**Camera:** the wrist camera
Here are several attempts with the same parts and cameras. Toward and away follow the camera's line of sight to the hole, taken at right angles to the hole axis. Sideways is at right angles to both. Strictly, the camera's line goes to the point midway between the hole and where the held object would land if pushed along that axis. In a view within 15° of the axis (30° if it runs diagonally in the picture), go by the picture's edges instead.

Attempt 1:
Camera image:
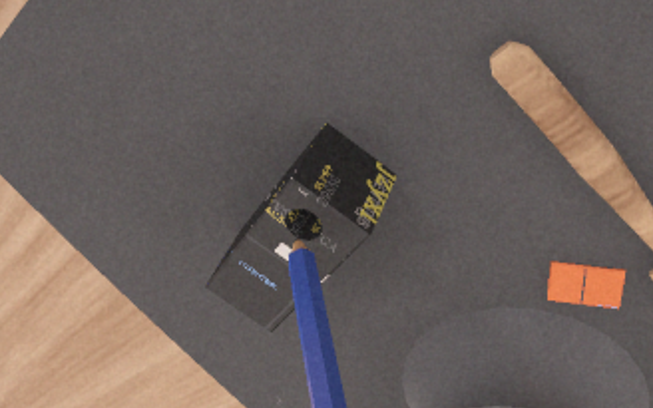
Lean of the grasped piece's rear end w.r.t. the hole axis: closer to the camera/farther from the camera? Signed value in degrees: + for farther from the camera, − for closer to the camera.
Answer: -16.0
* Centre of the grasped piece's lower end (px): (297,238)
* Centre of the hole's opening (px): (303,224)

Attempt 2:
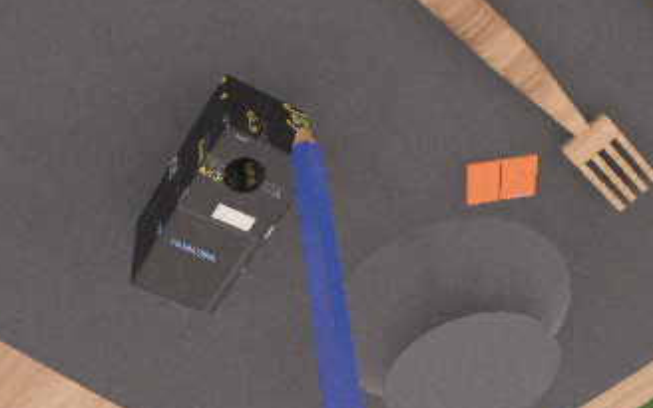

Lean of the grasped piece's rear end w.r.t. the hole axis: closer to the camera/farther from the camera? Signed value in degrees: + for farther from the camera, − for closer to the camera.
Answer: 12.3
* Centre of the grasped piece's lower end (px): (301,124)
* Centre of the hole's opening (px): (244,175)
